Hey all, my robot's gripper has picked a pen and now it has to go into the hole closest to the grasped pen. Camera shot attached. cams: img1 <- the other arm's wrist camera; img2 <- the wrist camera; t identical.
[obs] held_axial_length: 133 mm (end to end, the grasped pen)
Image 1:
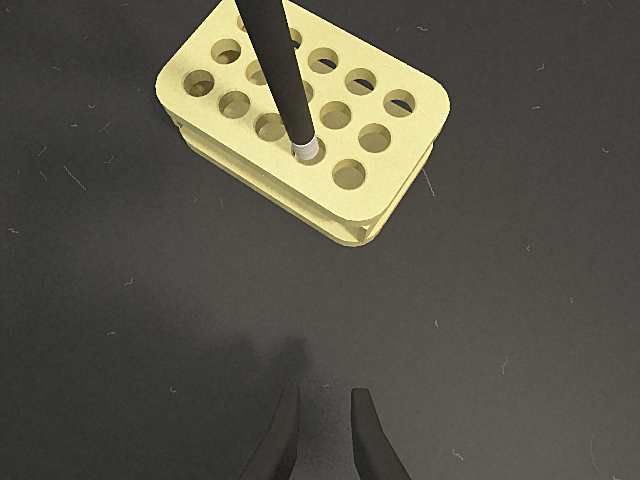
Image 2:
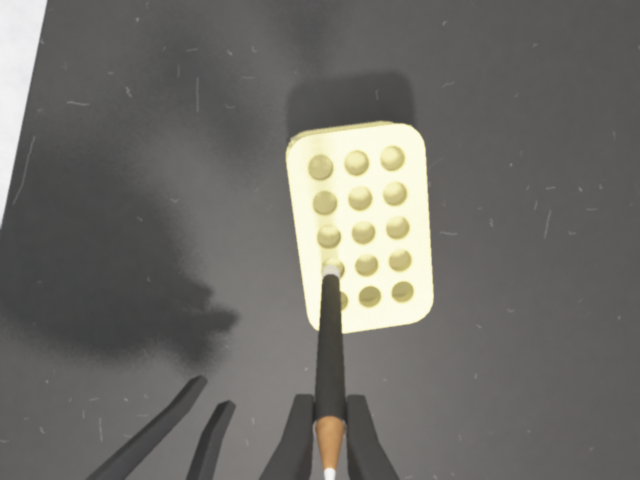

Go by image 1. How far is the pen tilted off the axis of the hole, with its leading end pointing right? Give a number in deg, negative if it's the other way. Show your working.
Leading end at (306, 149)
50 mm back along its center line: (279, 64)
If it were straight, that would be at (296, 49)
The difference has a component of 17.9 px left
At about 4.26 px/mm, that's 17.9 / 4.26 = 4.2 mm
Its rear end leans asin(4.2 / 50) = 5° that way, so its leading end points right
Answer: +5

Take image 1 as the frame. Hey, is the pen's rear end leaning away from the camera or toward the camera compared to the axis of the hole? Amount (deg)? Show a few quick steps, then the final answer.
If it were straight, the pen would be seen about 27° from end-on
It's seen about 24° from end-on
Its rear end leans 27 - 24 = 3° toward the camera, so its leading end points away from the camera
Answer: toward, 3 deg

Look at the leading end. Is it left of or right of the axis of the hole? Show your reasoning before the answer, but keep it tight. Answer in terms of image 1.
Leading end at (306, 149), hole at (309, 149)
Gap along the axis ≈ 2.2 mm
Pushed straight in, it lands at (307, 152)
Its miss has a component of 2.4 px left
Scale that way ≈ 2.87 px/mm
Offset = 2.4 / 2.87 = 0.8 mm
Answer: left

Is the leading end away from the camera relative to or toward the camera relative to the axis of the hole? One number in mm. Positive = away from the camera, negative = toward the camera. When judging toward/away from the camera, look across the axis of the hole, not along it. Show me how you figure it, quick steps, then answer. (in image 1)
Image 1: leading end at (306, 149), hole at (309, 149)
Image 2: leading end at (330, 272), hole at (333, 270)
Let g be the gap along the axis, d the offset away from image 1's camera, and s the offset to the right in image 1
s ≈ -0.8 mm
In image 1 it looks 0.0 mm out along the axis: 0.46 g + 0.89 d + 0.01 s = 0.0
In image 2 it looks 0.6 mm out along the axis: 0.36 g - 0.46 d + 0.81 s = 0.6
Solving: g = 2.1 mm, d = -1.1 mm
Answer: -1.1
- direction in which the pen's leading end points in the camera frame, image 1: [0.11, 0.19, 0.98]
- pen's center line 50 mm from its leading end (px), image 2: (330, 317)
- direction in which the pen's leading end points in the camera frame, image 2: [0.02, -0.27, 0.96]
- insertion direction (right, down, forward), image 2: [-0.08, -0.28, 0.96]
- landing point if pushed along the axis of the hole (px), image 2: (330, 271)

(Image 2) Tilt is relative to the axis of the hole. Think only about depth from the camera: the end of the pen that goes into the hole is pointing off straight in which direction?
Away from the camera

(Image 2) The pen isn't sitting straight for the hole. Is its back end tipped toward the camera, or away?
Toward

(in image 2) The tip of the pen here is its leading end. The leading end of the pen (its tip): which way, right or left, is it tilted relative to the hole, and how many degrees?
Right, 6°

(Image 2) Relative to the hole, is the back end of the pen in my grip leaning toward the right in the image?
No
